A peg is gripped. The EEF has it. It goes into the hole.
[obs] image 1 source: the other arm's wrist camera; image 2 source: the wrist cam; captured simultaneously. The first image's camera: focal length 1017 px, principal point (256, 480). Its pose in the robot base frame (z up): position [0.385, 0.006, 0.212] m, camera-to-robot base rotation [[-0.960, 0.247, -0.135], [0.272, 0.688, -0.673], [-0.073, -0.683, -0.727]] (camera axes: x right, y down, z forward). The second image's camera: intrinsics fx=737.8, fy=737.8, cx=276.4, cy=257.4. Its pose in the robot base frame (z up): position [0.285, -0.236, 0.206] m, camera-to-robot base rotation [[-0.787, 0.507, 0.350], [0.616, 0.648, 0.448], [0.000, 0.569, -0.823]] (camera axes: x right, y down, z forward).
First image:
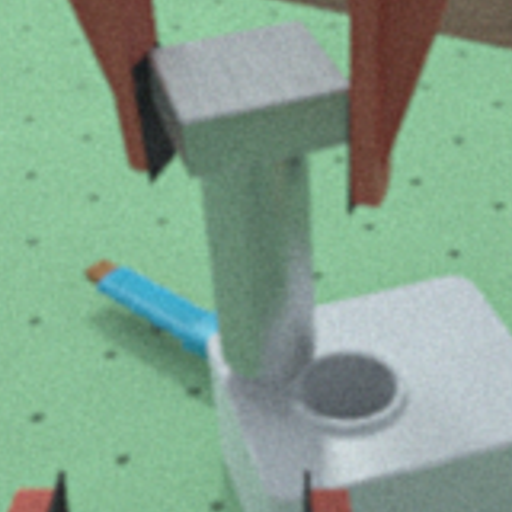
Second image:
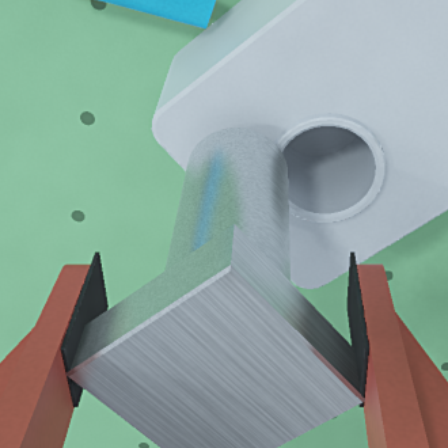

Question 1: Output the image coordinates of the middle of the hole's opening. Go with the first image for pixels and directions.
(347, 384)
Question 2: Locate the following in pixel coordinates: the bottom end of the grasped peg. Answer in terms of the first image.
(269, 353)
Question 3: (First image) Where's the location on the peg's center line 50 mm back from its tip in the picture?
(253, 165)
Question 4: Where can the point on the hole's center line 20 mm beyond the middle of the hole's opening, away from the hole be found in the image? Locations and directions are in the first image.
(347, 316)
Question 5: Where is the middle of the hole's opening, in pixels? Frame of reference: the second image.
(326, 173)
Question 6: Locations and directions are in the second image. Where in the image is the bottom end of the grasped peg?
(237, 170)
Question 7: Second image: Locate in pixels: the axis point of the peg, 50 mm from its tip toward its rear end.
(225, 304)
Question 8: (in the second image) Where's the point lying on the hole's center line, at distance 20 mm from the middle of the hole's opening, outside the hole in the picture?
(331, 217)
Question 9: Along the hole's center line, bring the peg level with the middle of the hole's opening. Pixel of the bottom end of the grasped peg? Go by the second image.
(238, 165)
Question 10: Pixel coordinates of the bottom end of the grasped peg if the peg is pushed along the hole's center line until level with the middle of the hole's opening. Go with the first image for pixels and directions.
(269, 361)
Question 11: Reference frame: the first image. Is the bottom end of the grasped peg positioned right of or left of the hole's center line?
left
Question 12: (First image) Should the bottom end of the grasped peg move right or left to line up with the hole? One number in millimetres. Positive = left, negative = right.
-18.4
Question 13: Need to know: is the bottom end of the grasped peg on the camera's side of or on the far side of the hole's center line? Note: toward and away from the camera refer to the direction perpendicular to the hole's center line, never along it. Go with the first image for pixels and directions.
far side
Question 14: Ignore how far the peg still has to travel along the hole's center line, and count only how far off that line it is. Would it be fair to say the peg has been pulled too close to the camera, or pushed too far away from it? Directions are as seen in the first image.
pushed
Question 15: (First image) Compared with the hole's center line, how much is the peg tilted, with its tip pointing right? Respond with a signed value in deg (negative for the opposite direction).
0
